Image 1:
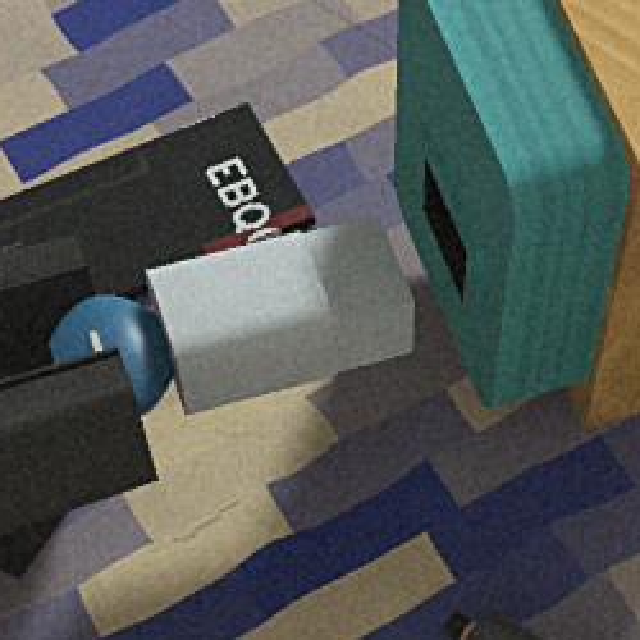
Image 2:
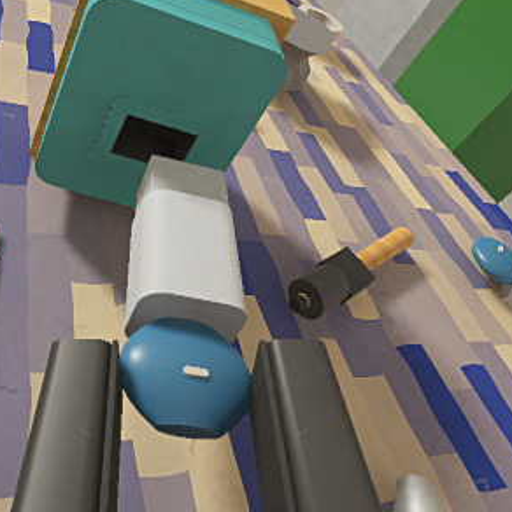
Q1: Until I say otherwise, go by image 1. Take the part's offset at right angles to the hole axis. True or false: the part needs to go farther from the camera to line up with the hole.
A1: True

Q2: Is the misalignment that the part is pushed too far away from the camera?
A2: No

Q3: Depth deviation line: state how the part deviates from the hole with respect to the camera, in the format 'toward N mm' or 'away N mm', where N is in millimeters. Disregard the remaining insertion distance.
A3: toward 4 mm

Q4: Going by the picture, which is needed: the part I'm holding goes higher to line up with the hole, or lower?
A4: higher
